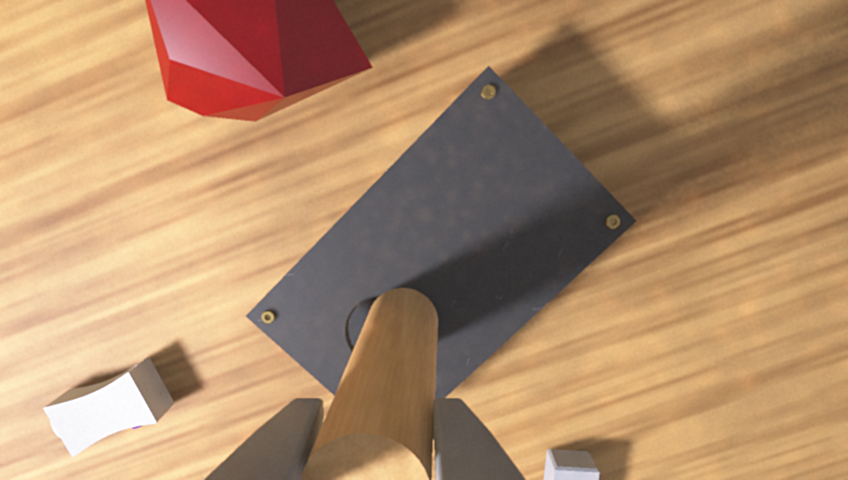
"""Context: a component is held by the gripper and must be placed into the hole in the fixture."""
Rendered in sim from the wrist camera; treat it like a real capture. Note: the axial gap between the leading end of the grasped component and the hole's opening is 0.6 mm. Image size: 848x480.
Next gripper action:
Tilt the component's tail end 2.1 deg right, pivoting on its tip. Move the component 5.7 mm left and 4.7 mm away from the camera. Then push it straight in.
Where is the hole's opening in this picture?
(383, 331)
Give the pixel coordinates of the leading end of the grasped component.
(403, 321)
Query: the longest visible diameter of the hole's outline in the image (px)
73
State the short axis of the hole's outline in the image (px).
68
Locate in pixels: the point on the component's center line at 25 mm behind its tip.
(396, 351)
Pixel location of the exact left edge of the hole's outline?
(348, 326)
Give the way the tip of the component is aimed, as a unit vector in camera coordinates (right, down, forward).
[0.05, -0.19, 0.98]
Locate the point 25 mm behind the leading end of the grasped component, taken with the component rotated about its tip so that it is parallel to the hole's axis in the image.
(399, 351)
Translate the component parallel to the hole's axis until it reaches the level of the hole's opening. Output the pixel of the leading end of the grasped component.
(403, 320)
